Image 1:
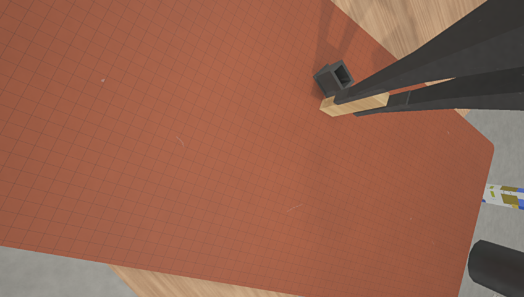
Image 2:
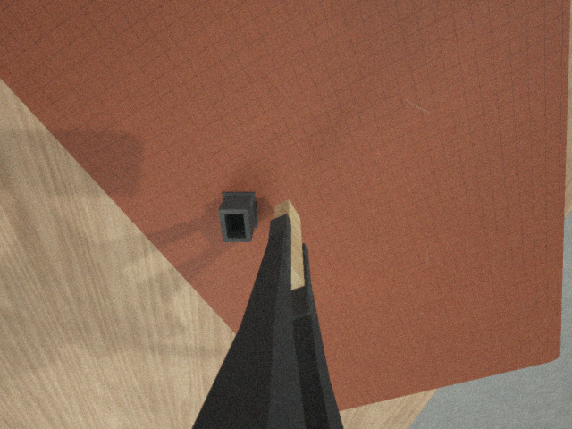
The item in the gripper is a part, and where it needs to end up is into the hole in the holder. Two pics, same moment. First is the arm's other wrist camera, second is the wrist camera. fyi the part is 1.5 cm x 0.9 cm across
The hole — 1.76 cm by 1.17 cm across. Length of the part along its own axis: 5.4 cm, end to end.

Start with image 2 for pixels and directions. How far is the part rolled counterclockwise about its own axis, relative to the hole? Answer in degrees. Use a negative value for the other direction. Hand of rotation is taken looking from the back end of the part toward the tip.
+27
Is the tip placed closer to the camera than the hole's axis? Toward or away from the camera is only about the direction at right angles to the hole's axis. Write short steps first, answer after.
Image 2: tip at [288, 211], hole at [235, 226]
Image 1: tip at [327, 108], hole at [342, 76]
Let g be the gap along the axis, d the offset away from image 2's camera, and s the offset to the right in image 2
s ≈ 29.9 mm
In image 2 it looks -18.0 mm out along the axis: 0.57 g + 0.81 d - 0.13 s = -18.0
In image 1 it looks -19.0 mm out along the axis: 0.71 g - 0.08 d - 0.7 s = -19.0
Solving: g = 0.7 mm, d = -17.9 mm
=> Yes
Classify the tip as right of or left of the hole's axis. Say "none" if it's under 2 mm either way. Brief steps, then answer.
Tip at [288, 211], hole at [235, 226]
Gap along the axis ≈ 0.5 mm
Pushed straight in, it lands at [288, 211]
Its miss has a component of 49.1 px right
Scale that way ≈ 1.64 px/mm
Offset = 49.1 / 1.64 = 29.9 mm
=> Right
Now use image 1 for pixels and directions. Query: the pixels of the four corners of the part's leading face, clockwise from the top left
[322, 101], [334, 108], [331, 115], [319, 108]
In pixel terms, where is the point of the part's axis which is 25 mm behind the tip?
[348, 102]
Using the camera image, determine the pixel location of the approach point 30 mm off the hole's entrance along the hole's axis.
[371, 65]
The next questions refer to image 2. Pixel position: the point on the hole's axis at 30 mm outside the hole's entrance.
[224, 258]
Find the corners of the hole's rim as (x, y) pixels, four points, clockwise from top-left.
[224, 214], [243, 214], [245, 238], [227, 238]
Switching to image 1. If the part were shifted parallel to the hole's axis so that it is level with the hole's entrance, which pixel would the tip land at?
[326, 108]
